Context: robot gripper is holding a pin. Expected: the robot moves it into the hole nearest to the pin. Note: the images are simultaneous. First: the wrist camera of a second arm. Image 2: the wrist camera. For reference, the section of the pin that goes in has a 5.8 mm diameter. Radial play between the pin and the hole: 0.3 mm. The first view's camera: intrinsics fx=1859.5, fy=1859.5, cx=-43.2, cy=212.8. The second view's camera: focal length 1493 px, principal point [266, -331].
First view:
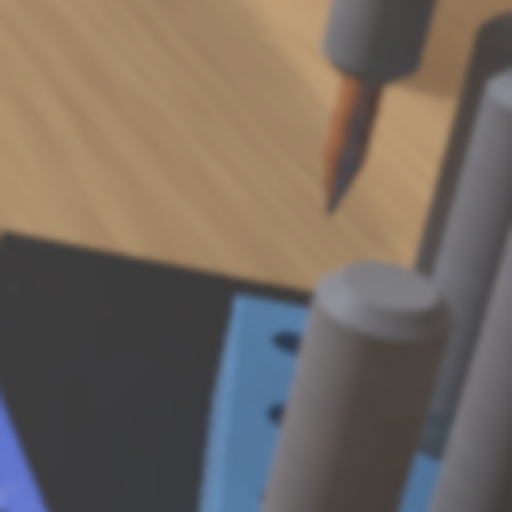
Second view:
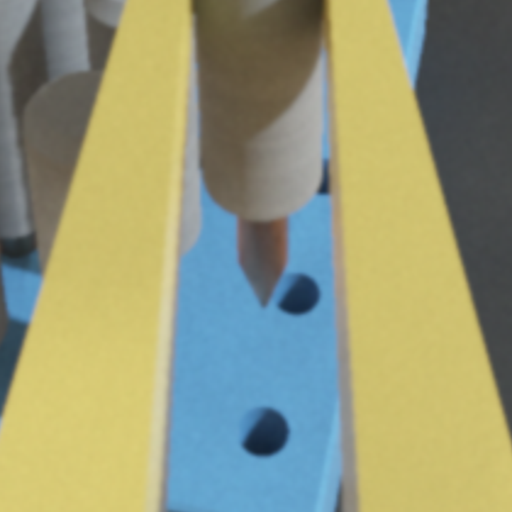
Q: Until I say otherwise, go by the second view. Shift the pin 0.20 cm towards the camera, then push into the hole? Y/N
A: Yes. It's already straight, so go ahead.
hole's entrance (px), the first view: [294, 343]
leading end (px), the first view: [329, 214]
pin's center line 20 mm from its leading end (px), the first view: [364, 80]
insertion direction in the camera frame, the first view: [-0.12, 0.88, 0.47]
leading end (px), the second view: [264, 304]
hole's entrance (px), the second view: [263, 431]
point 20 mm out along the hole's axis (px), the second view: [262, 330]
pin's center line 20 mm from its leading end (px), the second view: [261, 190]
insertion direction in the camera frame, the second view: [0.00, 0.85, 0.53]
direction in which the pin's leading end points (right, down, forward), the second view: [0.01, 0.85, 0.53]
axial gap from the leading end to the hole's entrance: 2.19 cm
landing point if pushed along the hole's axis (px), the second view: [264, 415]
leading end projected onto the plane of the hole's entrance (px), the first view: [296, 351]

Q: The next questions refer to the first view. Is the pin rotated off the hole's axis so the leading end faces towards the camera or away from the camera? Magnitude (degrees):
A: towards, 1°
